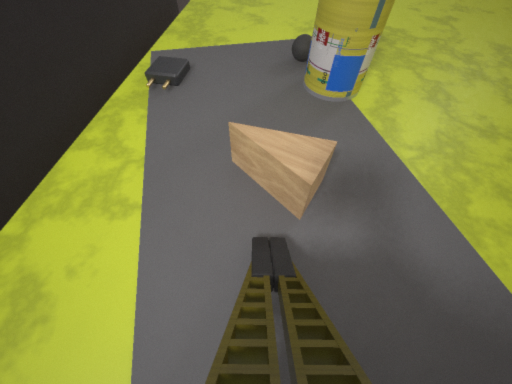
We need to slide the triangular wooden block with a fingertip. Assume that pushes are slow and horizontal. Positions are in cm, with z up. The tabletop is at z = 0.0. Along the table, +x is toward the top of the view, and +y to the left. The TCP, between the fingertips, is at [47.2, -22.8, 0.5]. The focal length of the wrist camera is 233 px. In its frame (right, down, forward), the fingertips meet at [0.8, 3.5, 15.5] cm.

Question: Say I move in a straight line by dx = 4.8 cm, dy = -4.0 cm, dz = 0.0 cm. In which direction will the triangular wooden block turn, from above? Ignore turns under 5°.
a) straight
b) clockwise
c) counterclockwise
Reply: c

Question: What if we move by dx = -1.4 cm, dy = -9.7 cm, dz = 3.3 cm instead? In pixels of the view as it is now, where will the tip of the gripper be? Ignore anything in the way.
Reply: [460, 243]

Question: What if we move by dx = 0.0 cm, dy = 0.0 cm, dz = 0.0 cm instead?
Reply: [268, 244]

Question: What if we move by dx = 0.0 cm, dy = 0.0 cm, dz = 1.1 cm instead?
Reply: [268, 237]

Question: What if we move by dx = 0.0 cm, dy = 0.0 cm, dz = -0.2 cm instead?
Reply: [268, 245]
